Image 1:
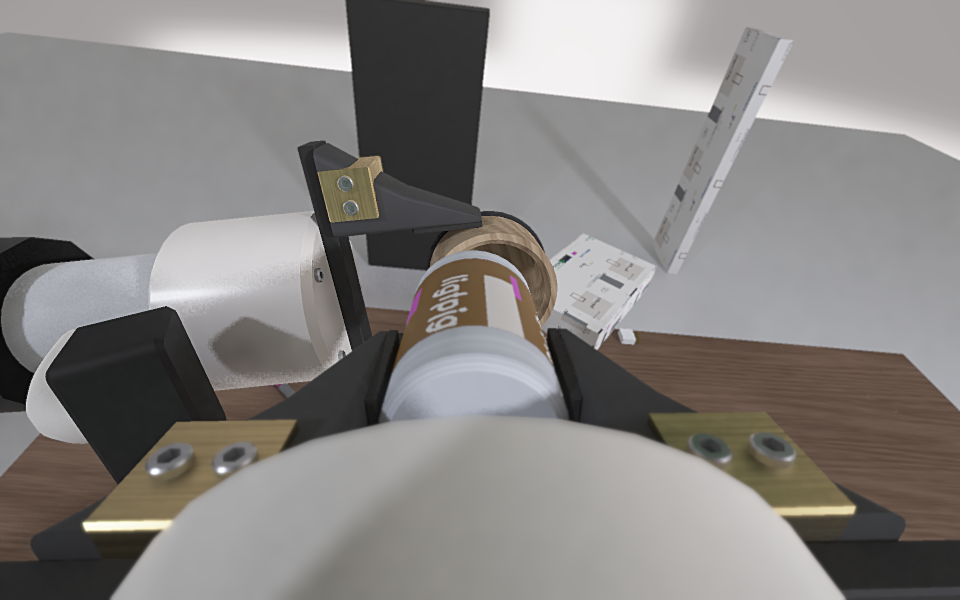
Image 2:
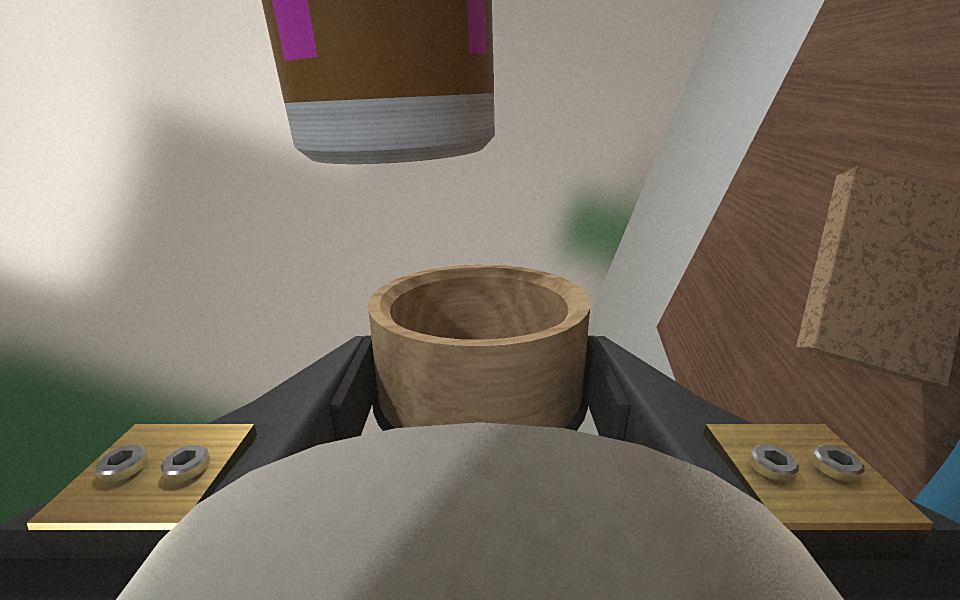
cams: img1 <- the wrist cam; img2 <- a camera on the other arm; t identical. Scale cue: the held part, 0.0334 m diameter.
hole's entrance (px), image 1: (494, 295)
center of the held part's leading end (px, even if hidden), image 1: (472, 303)
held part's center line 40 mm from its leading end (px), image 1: (473, 386)
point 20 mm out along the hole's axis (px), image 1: (502, 321)
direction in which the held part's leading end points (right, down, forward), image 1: [-0.02, -0.42, 0.91]
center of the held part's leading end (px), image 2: (399, 151)
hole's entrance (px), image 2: (479, 295)
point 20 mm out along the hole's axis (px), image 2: (478, 203)
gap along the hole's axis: 31 mm
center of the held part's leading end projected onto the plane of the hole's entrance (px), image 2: (411, 312)
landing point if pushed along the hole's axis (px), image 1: (465, 264)
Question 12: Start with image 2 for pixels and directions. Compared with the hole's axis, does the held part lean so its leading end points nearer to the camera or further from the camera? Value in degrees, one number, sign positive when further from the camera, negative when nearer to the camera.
4
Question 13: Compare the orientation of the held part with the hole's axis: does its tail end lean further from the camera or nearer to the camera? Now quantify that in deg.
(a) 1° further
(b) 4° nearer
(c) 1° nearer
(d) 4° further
b
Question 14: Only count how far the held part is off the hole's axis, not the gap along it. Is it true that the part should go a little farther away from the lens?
Yes
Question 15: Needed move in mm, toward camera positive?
-8 mm
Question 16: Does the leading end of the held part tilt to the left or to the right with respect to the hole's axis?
right
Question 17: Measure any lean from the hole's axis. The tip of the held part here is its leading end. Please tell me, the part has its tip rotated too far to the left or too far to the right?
Too far to the right.
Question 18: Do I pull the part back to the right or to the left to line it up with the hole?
right
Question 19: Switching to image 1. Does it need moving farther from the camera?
Yes.
